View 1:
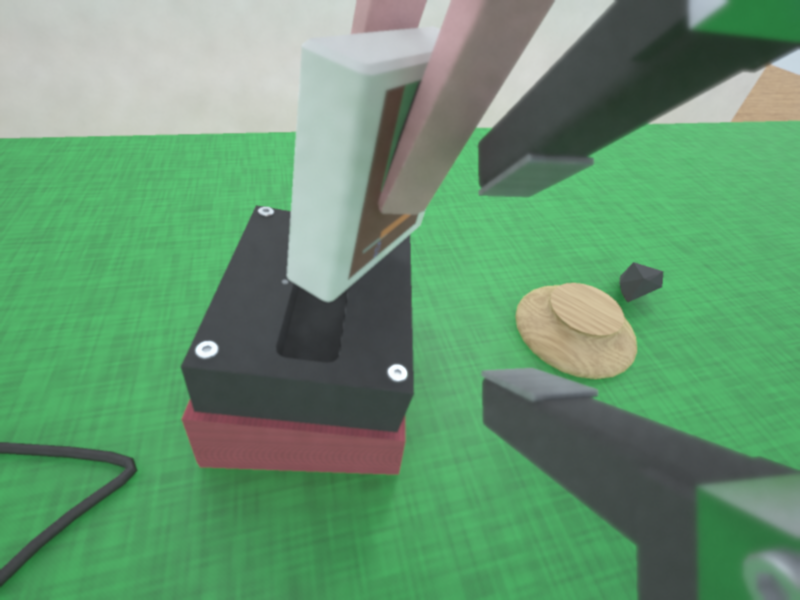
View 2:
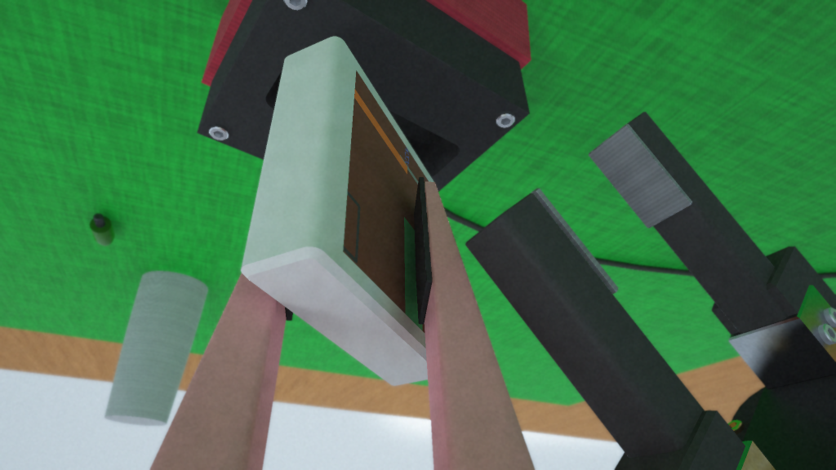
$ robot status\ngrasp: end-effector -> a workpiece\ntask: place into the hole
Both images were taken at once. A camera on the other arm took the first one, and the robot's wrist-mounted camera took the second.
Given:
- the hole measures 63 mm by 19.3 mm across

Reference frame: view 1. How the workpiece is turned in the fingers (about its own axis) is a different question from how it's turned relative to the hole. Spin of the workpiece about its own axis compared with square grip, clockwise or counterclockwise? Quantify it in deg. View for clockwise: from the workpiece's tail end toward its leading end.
31 degrees counterclockwise
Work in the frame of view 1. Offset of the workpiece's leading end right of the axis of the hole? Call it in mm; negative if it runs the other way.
12.3
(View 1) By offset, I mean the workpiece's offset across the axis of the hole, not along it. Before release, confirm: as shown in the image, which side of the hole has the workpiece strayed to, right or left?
Right
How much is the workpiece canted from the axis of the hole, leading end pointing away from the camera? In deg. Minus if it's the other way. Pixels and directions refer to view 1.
-1
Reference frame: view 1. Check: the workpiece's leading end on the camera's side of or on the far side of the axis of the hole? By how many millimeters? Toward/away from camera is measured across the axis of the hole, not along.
6.3 mm to the far side
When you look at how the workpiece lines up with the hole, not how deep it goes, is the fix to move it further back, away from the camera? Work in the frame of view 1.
No
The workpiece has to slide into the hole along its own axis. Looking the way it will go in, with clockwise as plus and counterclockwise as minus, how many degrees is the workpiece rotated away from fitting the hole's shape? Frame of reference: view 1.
+30°
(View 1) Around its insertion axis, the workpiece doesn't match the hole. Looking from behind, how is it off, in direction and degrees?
Clockwise by 30°
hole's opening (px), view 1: (321, 287)
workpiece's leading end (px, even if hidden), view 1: (362, 249)
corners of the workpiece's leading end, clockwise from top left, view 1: (290, 279), (387, 210), (417, 225), (327, 302)
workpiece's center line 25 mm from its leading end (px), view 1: (376, 183)
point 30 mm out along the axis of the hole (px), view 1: (327, 217)
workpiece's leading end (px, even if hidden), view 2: (369, 129)
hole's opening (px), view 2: (368, 127)
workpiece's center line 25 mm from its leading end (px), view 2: (367, 197)
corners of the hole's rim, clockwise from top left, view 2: (289, 58), (464, 148), (429, 180), (261, 103)
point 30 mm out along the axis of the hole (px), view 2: (365, 201)
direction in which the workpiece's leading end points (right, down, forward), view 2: [-0.02, -0.80, 0.60]
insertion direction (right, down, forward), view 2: [-0.02, -0.82, 0.57]
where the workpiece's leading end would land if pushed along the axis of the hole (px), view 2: (371, 93)
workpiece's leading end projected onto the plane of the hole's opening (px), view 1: (356, 280)
